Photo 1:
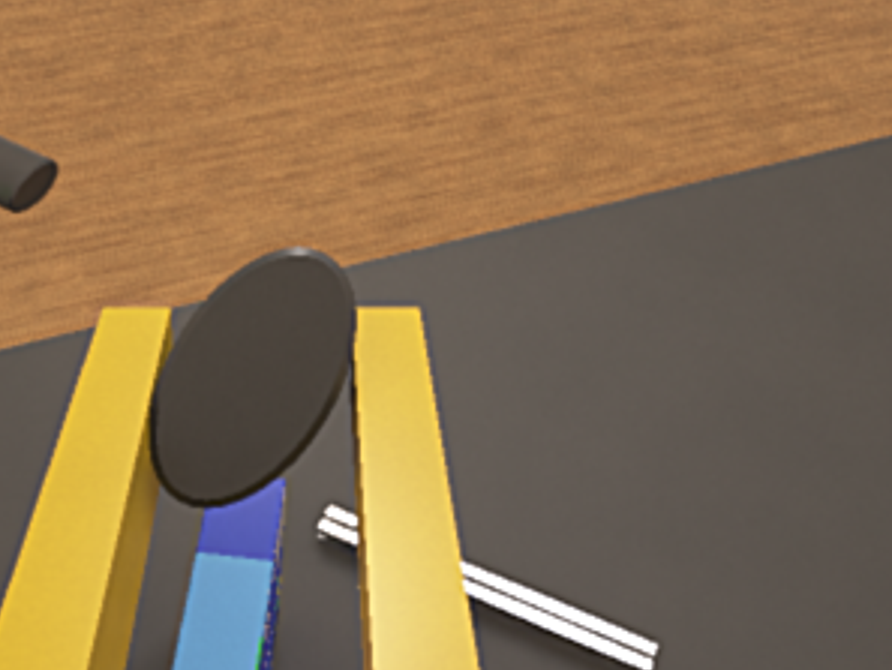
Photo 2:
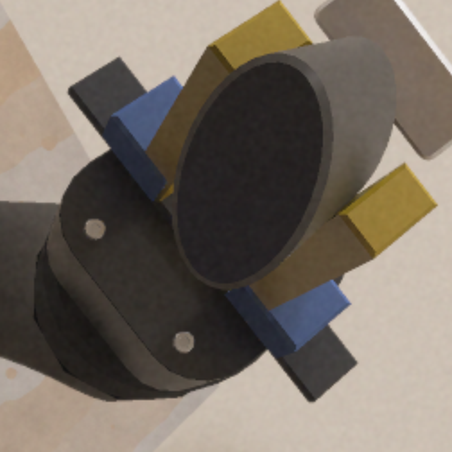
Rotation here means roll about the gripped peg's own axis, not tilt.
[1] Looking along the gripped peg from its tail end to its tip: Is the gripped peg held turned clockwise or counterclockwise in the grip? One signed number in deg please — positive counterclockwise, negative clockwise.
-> -31

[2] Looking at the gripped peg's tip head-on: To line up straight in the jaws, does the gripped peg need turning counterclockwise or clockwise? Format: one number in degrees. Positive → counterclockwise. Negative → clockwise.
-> -31

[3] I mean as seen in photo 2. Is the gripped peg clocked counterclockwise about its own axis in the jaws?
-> yes

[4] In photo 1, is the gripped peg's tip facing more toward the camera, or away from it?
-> away

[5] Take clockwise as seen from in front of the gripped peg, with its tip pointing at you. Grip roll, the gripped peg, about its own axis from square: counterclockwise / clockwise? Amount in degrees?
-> 31° counterclockwise
